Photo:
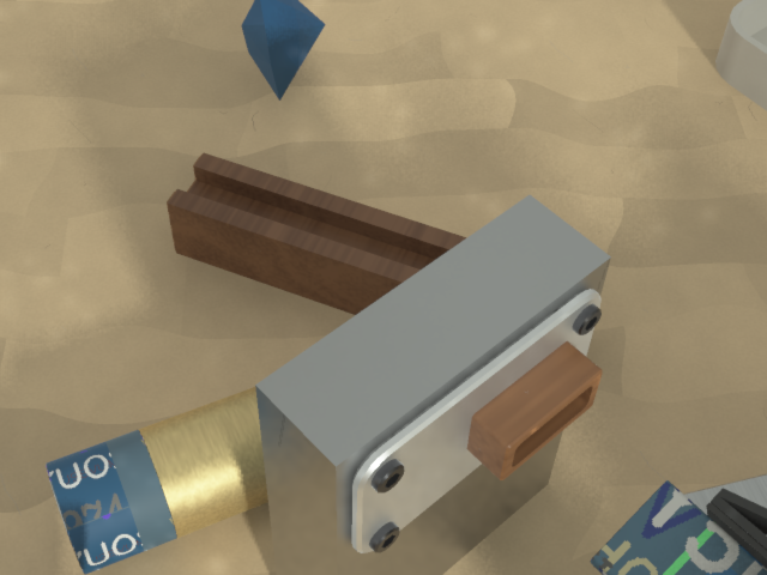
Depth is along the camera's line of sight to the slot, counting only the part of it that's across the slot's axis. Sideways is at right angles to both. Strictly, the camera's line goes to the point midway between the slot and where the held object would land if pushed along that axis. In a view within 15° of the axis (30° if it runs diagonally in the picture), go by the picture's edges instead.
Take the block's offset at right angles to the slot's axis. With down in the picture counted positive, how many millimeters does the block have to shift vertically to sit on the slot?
-3.8 mm
